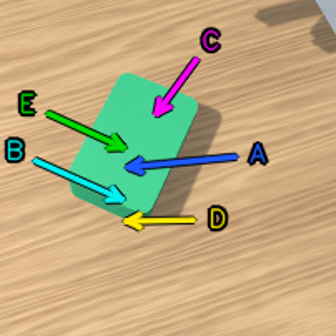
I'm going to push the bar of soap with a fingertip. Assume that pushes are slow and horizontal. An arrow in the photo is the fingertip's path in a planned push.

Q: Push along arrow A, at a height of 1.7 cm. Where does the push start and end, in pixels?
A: From (235, 156) to (128, 167)

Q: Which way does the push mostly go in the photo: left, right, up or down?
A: left

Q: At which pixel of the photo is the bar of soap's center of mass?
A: (133, 147)

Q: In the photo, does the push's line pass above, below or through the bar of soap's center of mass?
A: Below it

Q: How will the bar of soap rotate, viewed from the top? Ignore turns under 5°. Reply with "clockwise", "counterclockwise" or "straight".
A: clockwise
